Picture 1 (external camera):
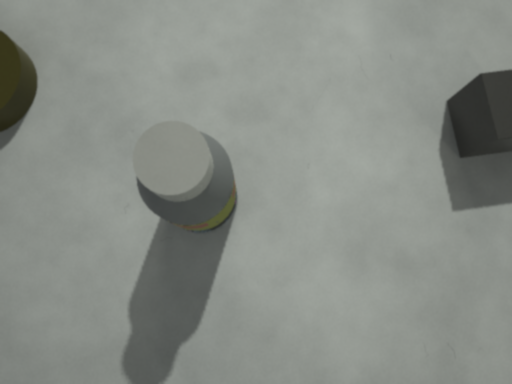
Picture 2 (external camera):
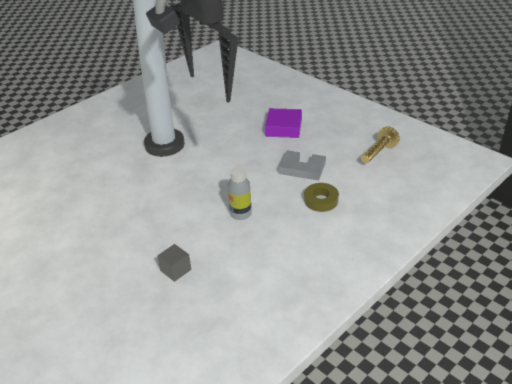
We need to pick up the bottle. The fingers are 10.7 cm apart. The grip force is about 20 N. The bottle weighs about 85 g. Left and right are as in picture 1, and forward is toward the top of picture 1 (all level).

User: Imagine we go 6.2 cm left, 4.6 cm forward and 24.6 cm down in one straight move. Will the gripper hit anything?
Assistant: No
